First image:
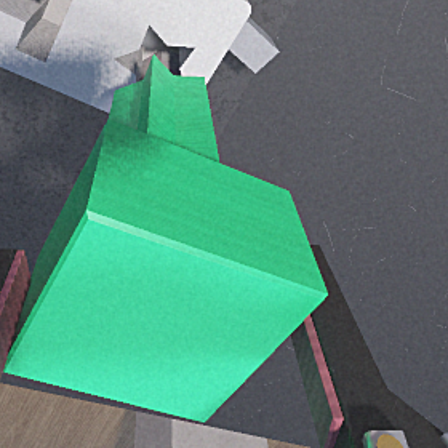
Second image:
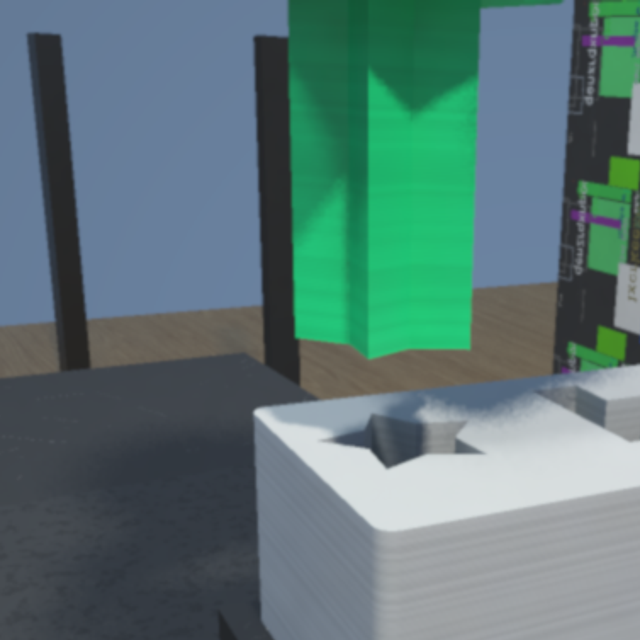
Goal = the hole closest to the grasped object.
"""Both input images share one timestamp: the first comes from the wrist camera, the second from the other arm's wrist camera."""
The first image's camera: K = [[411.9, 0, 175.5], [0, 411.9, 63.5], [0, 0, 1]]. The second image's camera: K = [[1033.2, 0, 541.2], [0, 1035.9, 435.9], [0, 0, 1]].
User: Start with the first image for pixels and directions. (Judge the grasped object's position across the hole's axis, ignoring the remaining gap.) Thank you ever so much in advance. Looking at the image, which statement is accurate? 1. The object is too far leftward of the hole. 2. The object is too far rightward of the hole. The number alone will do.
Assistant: 2
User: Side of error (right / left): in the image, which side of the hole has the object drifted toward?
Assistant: Right
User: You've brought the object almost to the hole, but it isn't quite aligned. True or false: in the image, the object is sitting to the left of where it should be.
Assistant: False
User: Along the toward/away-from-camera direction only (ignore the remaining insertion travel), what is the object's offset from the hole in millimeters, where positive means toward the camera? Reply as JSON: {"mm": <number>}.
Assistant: {"mm": -3.5}
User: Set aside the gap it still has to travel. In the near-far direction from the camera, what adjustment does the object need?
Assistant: Move it nearer the camera.
